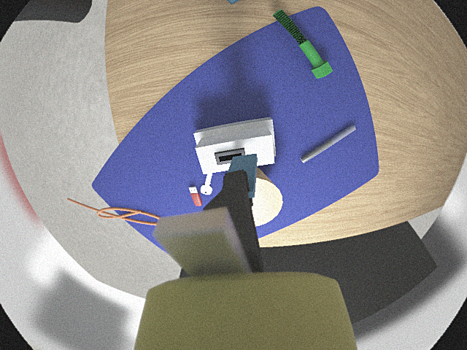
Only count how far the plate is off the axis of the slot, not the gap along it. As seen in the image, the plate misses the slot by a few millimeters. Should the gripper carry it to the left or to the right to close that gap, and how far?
To the left, 16 mm
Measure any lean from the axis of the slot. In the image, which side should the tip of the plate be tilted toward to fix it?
Left
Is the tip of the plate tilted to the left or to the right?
The tip is tilted to the right.
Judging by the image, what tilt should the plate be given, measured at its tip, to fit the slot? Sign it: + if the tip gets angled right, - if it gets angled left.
-8°
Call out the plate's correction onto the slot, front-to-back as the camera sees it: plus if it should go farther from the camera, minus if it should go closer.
+4 mm
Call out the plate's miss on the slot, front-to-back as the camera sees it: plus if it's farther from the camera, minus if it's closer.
-4 mm
